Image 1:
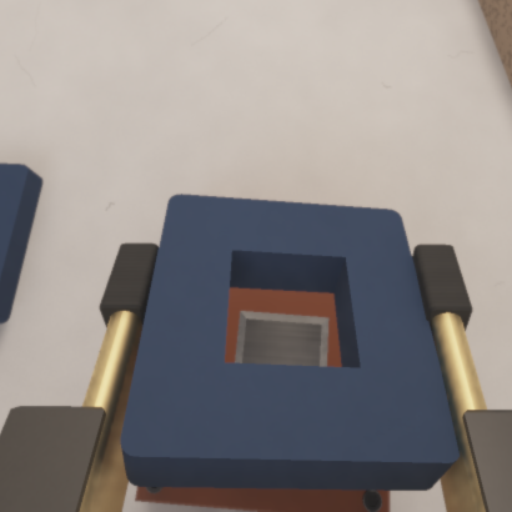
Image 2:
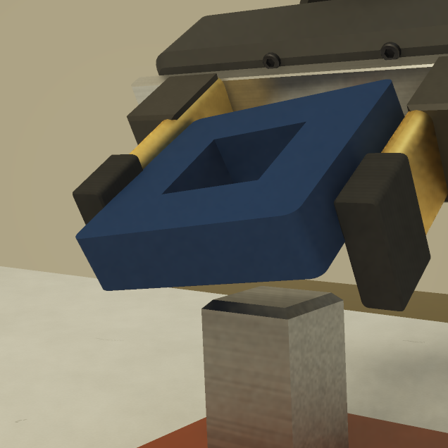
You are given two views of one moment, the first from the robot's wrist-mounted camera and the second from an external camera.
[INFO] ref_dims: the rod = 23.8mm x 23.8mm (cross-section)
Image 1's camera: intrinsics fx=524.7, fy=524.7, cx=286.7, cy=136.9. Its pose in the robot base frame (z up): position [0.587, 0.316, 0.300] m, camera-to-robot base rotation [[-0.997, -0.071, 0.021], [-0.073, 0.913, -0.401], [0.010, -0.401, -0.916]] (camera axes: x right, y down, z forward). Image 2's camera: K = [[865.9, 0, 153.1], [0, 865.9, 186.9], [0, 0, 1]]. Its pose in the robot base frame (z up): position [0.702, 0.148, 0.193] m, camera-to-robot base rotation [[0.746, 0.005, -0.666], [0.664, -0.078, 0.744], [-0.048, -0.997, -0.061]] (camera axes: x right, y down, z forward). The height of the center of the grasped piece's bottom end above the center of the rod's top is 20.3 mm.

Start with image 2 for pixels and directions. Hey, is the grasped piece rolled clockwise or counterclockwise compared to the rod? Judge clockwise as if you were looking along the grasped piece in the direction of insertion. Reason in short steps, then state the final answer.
Across its leading end, its midline runs from (161, 223) to (374, 197)
Matched to the rod, that would run from (165, 219) to (370, 202)
So it's rolled about 4° counterclockwise
Answer: Counterclockwise
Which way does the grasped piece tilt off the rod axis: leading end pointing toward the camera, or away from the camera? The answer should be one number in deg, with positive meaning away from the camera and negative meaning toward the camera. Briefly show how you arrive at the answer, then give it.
If it were straight, the grasped piece would be seen about 85° from end-on
It's seen about 66° from end-on
Its upper end leans 85 - 66 = 19° toward the camera, so its leading end points away from the camera
Answer: 19
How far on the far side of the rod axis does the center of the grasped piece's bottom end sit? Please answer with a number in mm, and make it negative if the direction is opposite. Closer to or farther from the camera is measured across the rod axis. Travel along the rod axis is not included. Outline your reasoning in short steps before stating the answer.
Leading end at (258, 211), rod at (272, 296)
Gap along the axis ≈ 20.3 mm
Pushed straight on, it lands at (261, 299)
Its miss has a component of 3.0 px toward the camera
Scale that way ≈ 0.83 px/mm
Offset = 3.0 / 0.83 = 3.6 mm
Answer: -3.6
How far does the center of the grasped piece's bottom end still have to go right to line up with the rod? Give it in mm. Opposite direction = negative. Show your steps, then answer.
Leading end at (258, 211), rod at (272, 296)
Gap along the axis ≈ 20.3 mm
Pushed straight on, it lands at (261, 299)
Its miss has a component of 10.9 px left
Scale that way ≈ 4.33 px/mm
Offset = 10.9 / 4.33 = 2.5 mm
Answer: 2.5
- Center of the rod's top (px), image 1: (281, 362)
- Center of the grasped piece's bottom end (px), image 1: (282, 340)
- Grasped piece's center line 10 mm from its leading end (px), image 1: (288, 315)
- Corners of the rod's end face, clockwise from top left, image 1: (246, 318), (321, 324), (317, 409), (238, 402)
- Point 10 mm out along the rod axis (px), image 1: (280, 362)
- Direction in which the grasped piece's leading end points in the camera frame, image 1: [-0.13, 0.76, 0.63]
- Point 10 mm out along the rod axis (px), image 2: (270, 253)
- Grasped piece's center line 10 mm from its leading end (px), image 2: (241, 174)
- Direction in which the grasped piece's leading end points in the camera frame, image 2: [0.41, 0.85, 0.33]
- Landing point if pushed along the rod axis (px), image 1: (282, 344)
